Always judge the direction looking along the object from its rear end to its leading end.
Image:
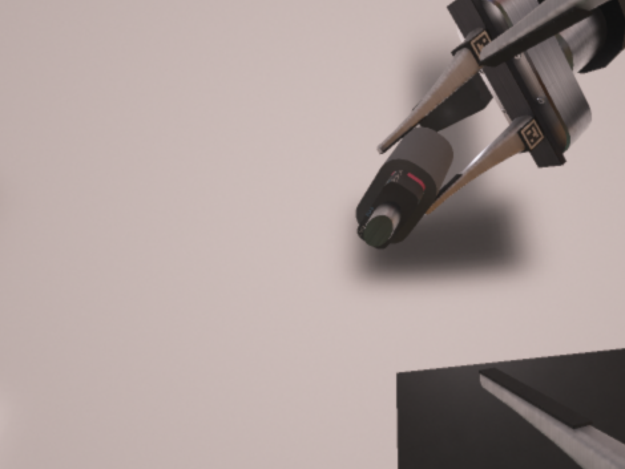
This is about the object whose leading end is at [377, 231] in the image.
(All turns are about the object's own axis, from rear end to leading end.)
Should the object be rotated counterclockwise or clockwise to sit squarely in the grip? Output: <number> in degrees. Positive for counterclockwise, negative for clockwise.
25.1
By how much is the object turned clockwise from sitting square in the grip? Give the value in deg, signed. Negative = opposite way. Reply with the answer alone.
25.1
